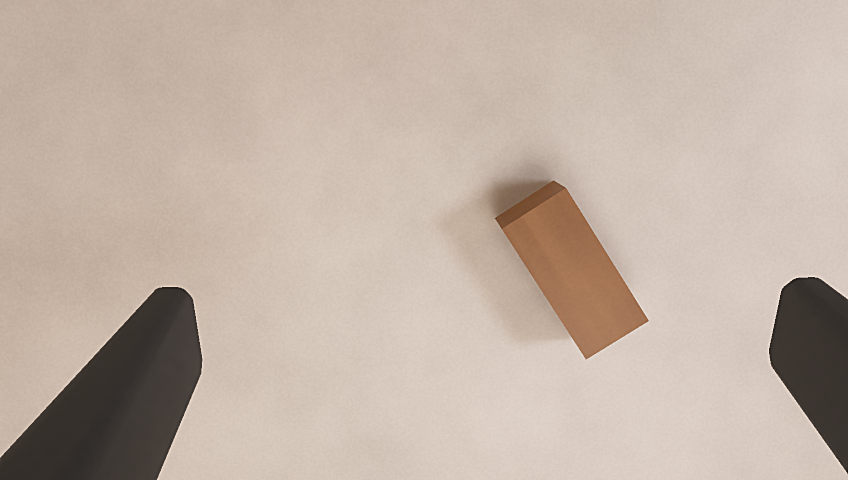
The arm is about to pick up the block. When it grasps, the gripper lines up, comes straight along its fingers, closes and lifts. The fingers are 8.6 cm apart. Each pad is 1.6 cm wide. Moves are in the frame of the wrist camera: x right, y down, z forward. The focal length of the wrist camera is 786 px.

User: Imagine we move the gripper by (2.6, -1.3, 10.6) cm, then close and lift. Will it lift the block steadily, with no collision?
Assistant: Yes

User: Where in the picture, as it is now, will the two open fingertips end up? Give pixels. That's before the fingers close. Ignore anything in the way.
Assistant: (398, 241) and (701, 237)

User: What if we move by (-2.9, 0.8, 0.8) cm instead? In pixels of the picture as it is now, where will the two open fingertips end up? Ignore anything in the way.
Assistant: (30, 371) and (571, 362)

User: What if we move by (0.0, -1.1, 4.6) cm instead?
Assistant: (261, 250) and (676, 243)
